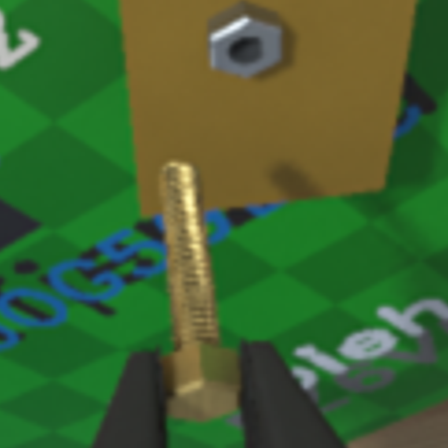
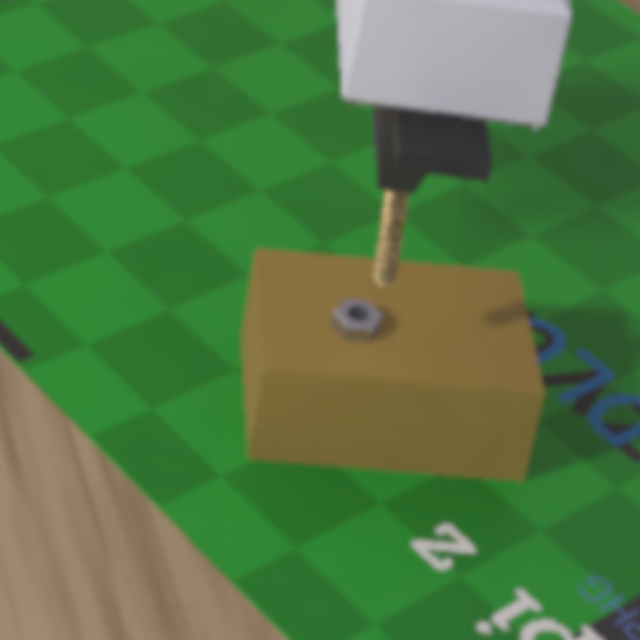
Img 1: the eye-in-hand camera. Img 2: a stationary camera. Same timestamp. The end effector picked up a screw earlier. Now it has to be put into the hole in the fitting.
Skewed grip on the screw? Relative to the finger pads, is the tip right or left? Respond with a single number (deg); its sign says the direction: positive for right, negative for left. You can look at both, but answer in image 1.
1.1
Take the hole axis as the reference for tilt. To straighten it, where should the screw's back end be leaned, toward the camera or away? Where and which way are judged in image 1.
It should be leaned away from the camera.
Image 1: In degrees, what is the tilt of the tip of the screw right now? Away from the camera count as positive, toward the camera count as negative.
+2.7°
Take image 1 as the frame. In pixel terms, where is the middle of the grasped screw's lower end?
[179, 173]
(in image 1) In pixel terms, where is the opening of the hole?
[246, 50]
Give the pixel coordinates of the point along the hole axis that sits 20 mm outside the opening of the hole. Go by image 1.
[266, 143]
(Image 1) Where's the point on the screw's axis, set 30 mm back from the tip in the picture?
[197, 347]
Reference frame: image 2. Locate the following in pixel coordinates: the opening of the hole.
[358, 313]
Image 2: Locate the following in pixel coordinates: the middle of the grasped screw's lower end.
[385, 278]
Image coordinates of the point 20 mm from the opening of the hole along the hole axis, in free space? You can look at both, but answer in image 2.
[370, 252]
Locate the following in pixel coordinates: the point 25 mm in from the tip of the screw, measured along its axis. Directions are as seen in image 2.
[396, 199]
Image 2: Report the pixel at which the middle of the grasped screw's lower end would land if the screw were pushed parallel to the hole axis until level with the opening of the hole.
[371, 346]
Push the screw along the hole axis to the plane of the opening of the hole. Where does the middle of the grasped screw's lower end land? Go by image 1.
[167, 69]
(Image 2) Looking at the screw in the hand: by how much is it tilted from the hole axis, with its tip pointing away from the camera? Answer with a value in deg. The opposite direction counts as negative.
1.3
